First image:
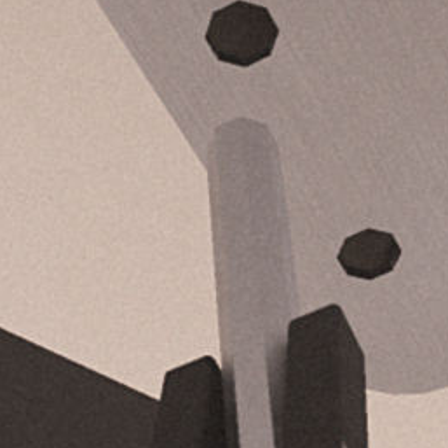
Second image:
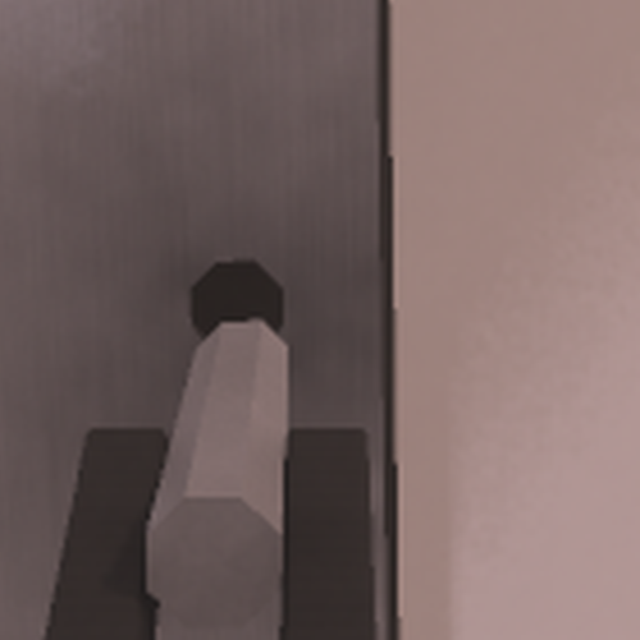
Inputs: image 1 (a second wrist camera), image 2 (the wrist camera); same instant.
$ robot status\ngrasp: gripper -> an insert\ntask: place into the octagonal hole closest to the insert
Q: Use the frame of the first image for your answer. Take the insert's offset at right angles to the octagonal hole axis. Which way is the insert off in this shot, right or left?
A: It's off to the left.
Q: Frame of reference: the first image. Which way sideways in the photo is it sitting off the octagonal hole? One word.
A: left
